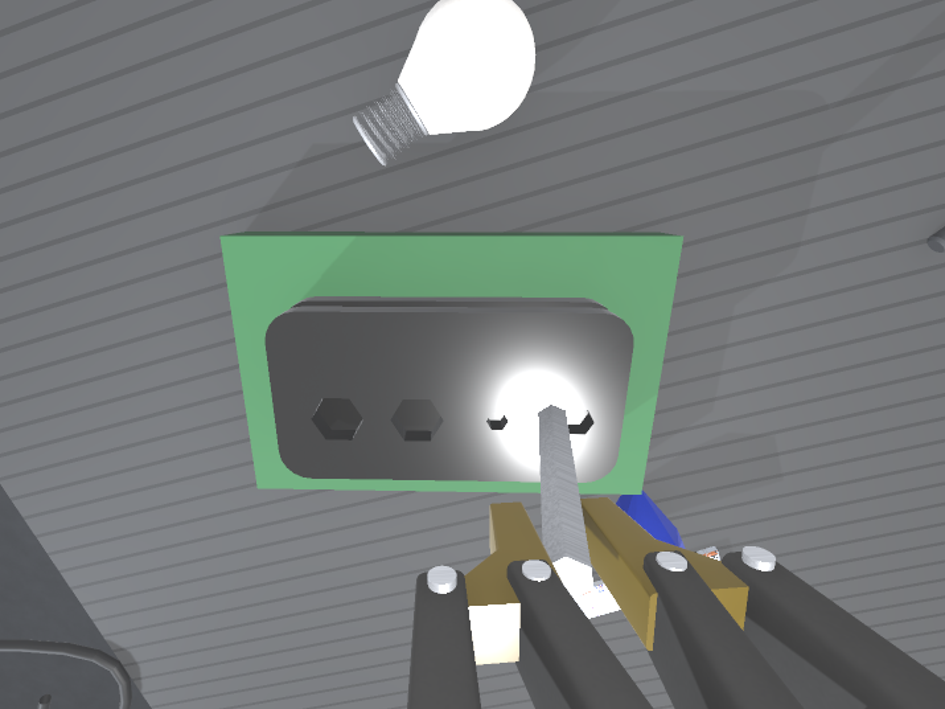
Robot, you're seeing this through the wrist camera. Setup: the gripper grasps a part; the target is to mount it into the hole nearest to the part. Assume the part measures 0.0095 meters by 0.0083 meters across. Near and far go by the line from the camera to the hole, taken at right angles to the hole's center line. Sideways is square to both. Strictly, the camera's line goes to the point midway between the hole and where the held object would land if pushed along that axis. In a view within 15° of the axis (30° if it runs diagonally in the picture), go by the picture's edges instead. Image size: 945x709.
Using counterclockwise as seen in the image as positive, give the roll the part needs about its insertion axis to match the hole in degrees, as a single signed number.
20
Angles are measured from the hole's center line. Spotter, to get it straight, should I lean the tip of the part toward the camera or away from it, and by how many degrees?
Toward the camera, 5°
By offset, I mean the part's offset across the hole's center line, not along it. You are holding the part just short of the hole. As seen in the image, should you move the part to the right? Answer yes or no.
Yes
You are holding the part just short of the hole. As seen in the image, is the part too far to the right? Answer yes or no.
No
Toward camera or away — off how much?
5.9 mm toward the camera.
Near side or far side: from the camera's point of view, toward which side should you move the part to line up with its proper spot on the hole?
Far side
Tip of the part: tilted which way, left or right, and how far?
8° to the right
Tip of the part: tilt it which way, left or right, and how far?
8° to the left
